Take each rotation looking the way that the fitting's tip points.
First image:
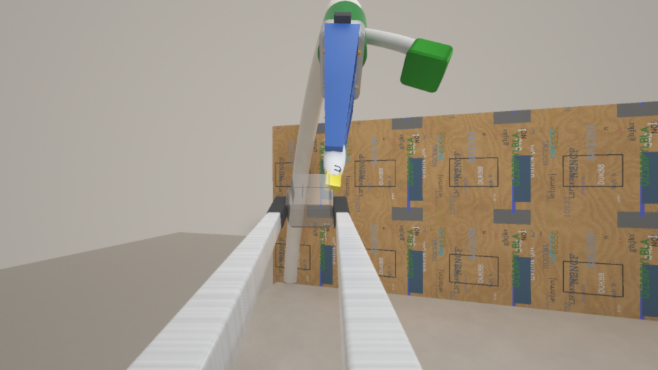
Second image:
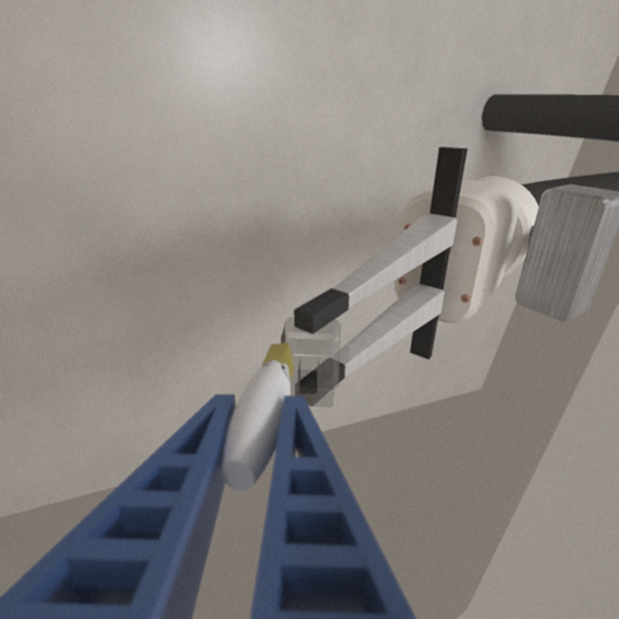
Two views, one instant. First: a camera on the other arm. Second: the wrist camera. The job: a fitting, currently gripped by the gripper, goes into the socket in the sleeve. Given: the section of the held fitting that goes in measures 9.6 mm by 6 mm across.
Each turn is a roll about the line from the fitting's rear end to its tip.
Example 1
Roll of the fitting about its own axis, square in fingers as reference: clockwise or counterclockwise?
counterclockwise
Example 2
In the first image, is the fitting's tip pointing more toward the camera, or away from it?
toward
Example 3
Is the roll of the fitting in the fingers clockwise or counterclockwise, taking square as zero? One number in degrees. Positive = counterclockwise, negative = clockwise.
10
